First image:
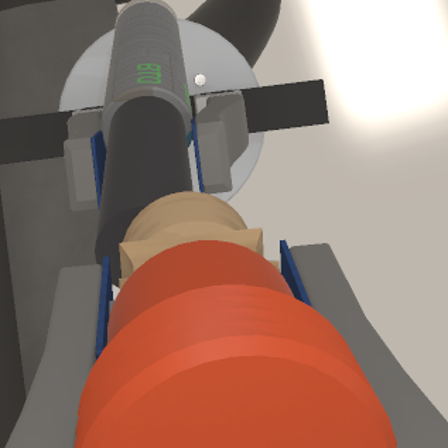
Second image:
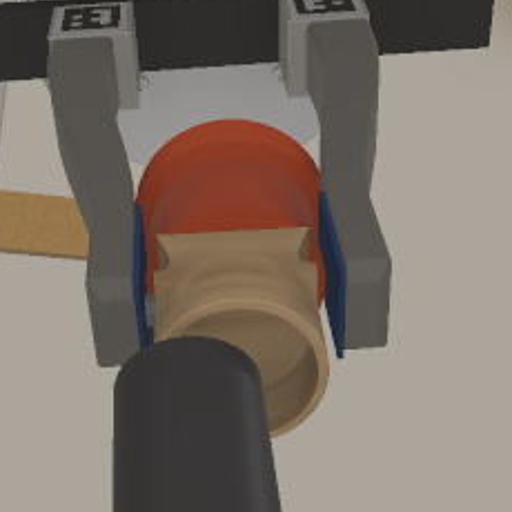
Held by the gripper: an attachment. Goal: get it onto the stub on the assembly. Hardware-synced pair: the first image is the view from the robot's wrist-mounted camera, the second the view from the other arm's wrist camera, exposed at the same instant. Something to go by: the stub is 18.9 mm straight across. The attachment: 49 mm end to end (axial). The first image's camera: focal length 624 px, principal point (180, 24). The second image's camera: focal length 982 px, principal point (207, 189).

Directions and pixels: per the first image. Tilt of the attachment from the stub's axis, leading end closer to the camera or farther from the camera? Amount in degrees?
farther, 10 degrees
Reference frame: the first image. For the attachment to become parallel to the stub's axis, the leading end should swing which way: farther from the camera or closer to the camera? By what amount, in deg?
closer, 10 degrees
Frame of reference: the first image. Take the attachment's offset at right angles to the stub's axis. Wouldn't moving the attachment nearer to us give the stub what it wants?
No
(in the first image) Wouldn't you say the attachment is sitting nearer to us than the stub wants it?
Yes
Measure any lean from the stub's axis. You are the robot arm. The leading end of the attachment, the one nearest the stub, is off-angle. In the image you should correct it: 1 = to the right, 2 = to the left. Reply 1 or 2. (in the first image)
1
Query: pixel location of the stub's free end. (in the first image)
(147, 251)
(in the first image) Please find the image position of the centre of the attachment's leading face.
(186, 253)
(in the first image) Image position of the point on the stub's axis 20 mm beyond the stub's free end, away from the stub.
(148, 339)
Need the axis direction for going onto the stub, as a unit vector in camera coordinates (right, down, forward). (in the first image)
[-0.05, -0.30, 0.95]
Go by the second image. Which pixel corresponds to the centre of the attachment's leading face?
(240, 375)
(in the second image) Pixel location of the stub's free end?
(188, 389)
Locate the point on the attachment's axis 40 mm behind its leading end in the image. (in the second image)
(232, 229)
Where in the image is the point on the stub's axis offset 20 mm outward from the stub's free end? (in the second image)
(180, 285)
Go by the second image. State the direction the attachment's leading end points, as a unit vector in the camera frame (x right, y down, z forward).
[0.00, 0.43, -0.90]
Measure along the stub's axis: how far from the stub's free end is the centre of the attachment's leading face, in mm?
2.2 mm
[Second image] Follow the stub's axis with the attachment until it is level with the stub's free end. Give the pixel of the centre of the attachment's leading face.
(242, 388)
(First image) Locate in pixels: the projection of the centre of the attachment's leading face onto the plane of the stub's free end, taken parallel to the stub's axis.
(186, 245)
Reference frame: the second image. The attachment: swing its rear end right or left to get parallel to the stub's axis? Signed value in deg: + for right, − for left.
-3
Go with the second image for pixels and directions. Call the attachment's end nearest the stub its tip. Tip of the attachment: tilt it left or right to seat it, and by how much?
Right by 3°
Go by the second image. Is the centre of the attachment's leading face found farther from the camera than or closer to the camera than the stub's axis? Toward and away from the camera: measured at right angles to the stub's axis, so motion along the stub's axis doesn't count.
farther
